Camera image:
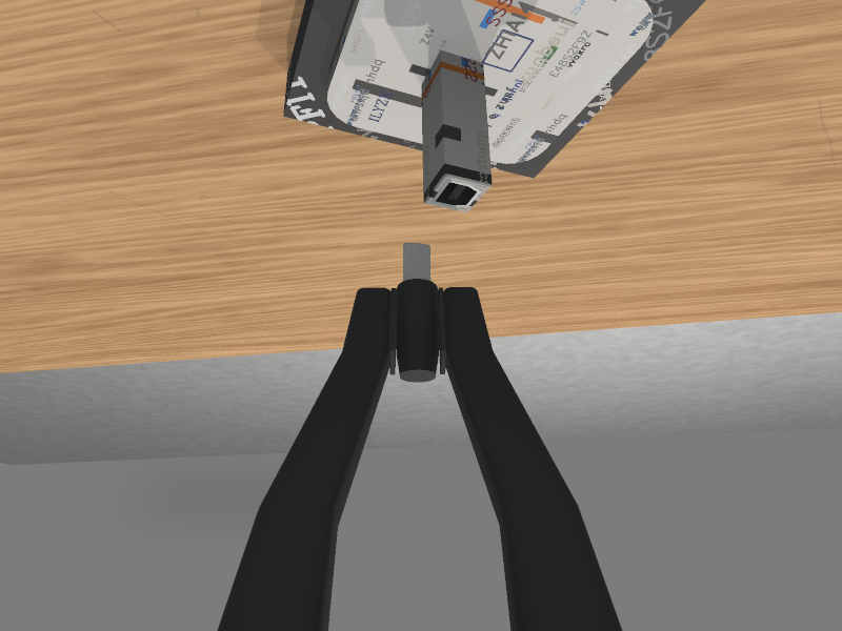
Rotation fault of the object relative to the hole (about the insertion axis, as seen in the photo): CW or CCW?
CCW

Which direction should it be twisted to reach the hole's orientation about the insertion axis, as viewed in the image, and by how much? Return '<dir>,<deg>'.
clockwise,22

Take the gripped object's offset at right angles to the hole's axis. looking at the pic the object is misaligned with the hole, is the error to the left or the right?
to the left

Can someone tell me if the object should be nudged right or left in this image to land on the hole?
It should be nudged right.

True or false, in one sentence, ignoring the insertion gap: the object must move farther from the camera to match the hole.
False, it must not move farther from the camera.
